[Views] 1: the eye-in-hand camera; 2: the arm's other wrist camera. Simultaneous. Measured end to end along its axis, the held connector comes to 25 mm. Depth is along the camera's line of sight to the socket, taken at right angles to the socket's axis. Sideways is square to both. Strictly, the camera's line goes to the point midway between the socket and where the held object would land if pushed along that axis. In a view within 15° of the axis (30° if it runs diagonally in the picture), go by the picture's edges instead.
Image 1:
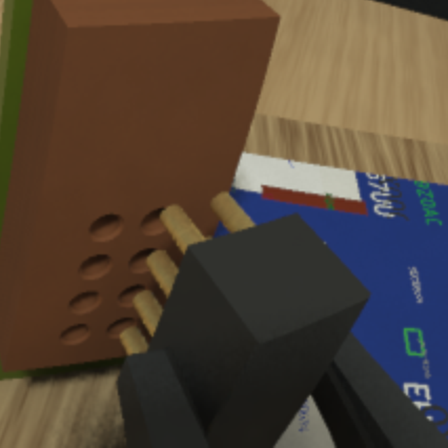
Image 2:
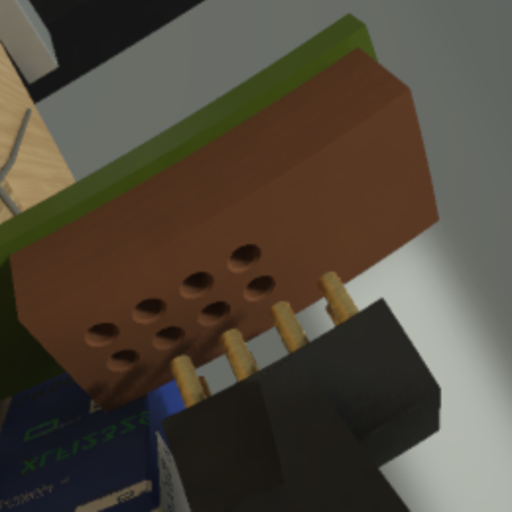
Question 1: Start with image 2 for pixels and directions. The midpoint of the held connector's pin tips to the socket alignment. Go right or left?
left

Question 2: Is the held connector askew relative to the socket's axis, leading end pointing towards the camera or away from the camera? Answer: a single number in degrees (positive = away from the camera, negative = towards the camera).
-7.4
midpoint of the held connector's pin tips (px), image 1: (173, 272)
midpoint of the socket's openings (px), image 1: (114, 282)
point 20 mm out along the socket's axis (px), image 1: (157, 384)
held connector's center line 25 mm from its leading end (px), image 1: (264, 405)
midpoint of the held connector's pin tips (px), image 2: (259, 333)
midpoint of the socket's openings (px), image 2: (182, 312)
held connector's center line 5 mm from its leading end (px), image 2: (272, 359)
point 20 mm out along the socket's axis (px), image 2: (222, 414)
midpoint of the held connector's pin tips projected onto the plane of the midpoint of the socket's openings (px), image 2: (242, 299)
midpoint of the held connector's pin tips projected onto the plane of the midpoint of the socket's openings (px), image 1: (154, 236)
